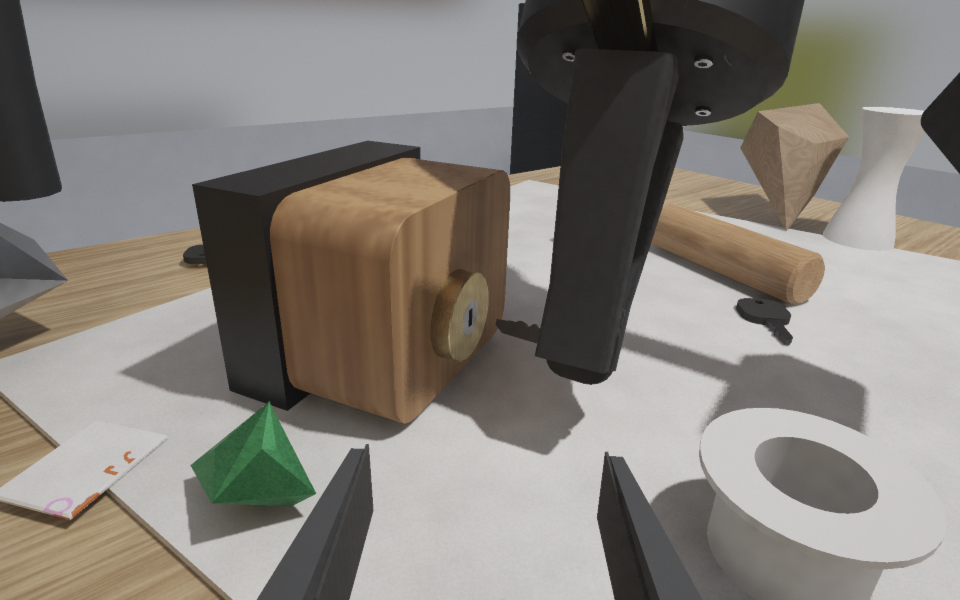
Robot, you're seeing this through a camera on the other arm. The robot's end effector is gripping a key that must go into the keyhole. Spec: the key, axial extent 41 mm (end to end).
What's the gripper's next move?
Swing the key's back end 3° toward the top of the picture and 5° to the far side, pivoting on its tip. Roll it 28° counterclockwise, as seen from its back end. Shift the key 0.7 mm toward the bottom of the picture. Then slide it straight in.
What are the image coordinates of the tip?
(497, 321)
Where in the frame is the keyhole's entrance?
(470, 317)
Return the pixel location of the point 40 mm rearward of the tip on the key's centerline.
(614, 355)
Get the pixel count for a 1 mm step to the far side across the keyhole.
1.1
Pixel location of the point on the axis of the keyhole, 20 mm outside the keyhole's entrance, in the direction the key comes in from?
(525, 330)
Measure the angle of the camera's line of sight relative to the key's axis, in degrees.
65°
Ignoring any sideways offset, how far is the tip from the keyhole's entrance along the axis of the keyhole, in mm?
10.0 mm
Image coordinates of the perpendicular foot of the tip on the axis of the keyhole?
(497, 324)
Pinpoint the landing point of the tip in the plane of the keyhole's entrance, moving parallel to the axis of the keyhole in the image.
(470, 315)
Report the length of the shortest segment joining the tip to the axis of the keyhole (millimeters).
0.8 mm
